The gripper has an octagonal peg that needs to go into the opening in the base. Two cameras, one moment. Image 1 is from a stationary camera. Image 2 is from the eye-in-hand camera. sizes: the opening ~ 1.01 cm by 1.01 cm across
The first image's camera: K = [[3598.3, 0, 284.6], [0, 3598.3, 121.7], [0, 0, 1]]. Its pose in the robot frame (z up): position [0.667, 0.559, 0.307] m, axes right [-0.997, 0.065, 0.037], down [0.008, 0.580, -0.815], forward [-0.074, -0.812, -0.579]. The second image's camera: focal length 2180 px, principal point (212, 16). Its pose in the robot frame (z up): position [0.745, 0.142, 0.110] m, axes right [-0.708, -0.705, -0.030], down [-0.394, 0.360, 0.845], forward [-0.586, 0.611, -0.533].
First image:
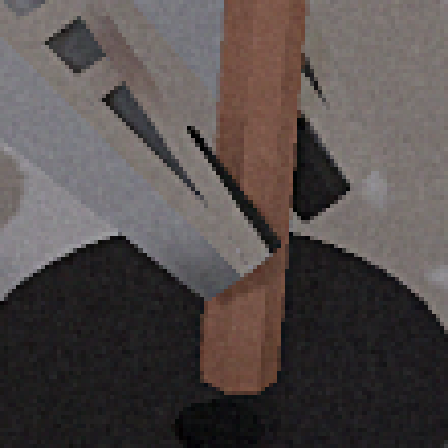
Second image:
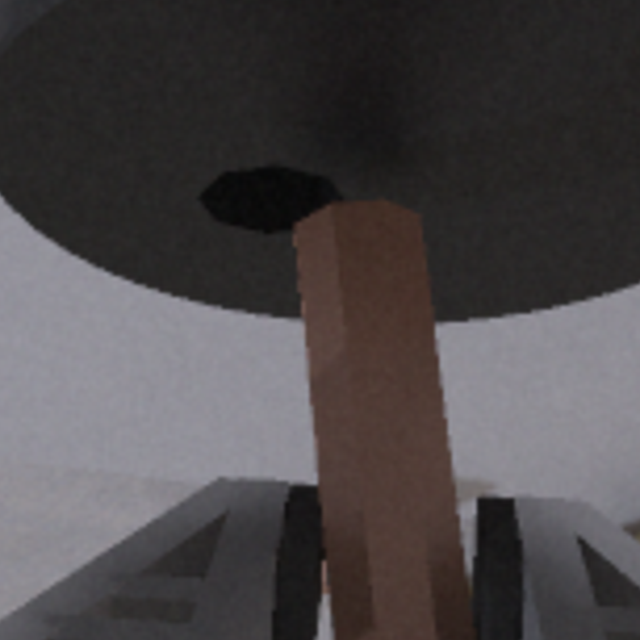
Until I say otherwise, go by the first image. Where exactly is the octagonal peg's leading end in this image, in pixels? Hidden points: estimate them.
(238, 371)
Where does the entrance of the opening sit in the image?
(218, 428)
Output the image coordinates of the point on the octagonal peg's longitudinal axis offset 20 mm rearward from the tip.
(248, 225)
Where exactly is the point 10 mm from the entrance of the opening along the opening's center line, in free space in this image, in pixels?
(220, 361)
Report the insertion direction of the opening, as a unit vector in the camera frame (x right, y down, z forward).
[-0.04, 0.81, 0.58]
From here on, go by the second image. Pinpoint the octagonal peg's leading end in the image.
(357, 231)
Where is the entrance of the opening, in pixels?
(271, 200)
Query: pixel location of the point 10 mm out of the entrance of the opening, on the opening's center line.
(269, 327)
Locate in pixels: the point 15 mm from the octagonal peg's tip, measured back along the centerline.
(379, 429)
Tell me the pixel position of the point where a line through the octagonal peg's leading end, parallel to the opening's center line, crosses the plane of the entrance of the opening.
(357, 186)
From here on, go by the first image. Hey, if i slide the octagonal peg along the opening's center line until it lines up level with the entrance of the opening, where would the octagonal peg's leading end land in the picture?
(237, 395)
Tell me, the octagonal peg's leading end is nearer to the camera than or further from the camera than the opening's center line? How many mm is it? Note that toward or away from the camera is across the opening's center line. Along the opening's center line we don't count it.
Further, 6.2 mm
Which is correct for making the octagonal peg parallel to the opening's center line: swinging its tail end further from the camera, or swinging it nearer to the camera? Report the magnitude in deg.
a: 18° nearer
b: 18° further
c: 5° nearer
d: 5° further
c
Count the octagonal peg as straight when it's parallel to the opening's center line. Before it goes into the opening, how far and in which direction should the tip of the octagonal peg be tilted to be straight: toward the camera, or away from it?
5° away from the camera
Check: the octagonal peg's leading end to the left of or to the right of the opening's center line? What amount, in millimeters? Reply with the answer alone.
Right, 2.1 mm
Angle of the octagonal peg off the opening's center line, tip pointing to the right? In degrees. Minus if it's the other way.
-2
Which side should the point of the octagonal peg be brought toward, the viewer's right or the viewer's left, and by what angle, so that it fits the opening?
The viewer's right, 2°
